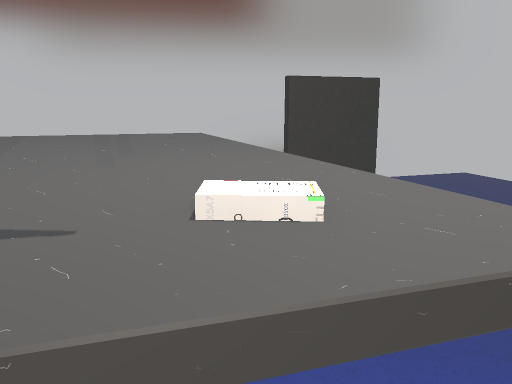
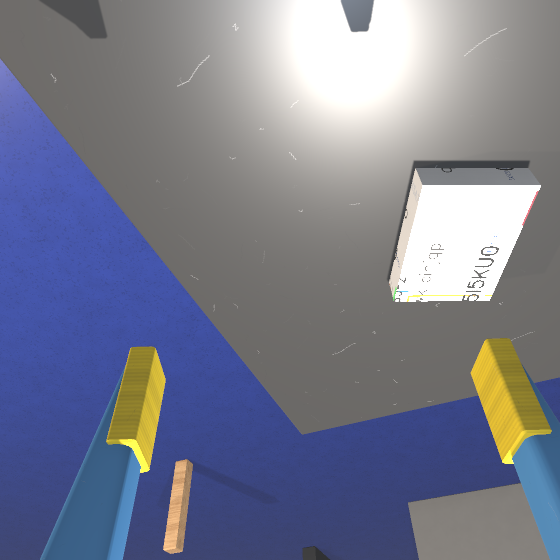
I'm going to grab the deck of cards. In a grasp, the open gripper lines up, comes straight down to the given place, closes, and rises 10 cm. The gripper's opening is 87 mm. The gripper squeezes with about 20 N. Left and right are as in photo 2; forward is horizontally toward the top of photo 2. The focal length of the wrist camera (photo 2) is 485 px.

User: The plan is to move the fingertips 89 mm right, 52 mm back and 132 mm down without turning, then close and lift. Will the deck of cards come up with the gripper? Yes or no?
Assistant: Yes

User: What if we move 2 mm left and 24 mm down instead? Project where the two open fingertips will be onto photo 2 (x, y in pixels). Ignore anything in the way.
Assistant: (168, 299) and (447, 293)

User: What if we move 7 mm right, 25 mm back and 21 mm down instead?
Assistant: (205, 355) and (459, 349)
